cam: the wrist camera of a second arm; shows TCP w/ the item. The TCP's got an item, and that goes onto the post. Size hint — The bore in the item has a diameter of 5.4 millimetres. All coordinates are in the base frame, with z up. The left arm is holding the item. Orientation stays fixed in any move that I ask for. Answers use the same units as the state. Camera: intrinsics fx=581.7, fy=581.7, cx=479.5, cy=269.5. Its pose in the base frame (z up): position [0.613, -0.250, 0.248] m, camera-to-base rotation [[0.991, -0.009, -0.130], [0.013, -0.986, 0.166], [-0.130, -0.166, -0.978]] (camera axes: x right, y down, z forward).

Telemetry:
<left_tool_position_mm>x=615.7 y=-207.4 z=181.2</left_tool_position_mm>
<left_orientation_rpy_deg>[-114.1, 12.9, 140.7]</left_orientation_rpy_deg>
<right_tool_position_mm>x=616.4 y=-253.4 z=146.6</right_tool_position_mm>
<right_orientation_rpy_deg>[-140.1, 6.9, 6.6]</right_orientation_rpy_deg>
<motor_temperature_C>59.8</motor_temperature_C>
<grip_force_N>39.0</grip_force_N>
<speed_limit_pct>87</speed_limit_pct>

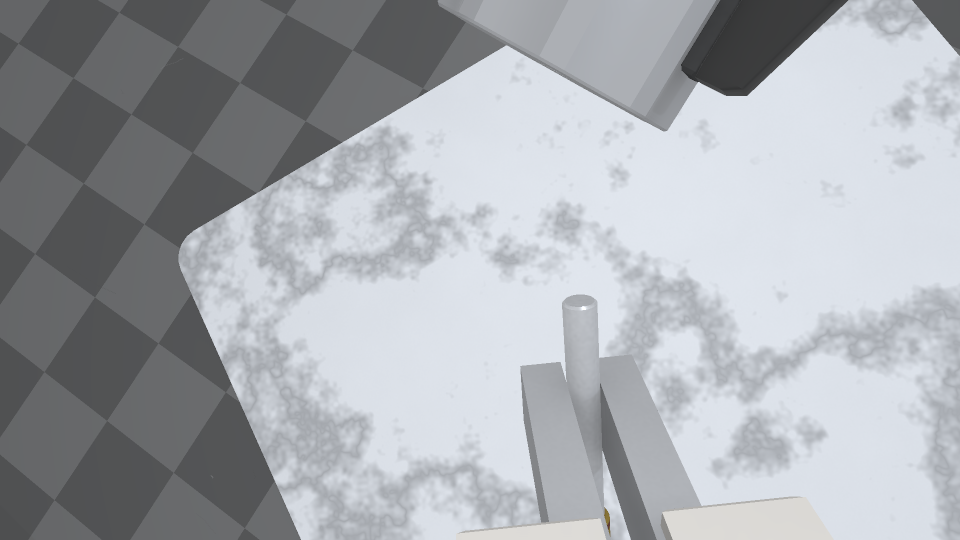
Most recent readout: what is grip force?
39.0 N
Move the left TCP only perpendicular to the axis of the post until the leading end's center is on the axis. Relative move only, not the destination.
x=2.0 y=-0.2 z=0.6
